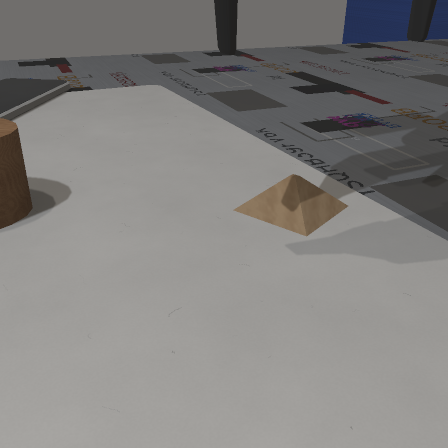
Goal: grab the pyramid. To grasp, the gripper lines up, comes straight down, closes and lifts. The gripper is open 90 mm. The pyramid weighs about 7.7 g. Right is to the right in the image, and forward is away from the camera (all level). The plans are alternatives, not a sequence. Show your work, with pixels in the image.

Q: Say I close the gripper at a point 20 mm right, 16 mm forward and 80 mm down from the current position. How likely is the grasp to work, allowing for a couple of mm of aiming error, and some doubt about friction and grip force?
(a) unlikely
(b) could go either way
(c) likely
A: Open fingertips: [270, 231] and [411, 195]
Their height above the table: 4 mm
Way in: clear.
The fingers overlap it by 2 mm from their tips.
They meet a corner or a slope.
That's too steep for friction to hold.
Answer: a

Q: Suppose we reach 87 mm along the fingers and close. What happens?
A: Open fingertips: [226, 262] and [381, 220]
Their height above the table: -3 mm
Way in: a finger hits the table at [377, 214].
Answer: A finger hits the table on the way in.
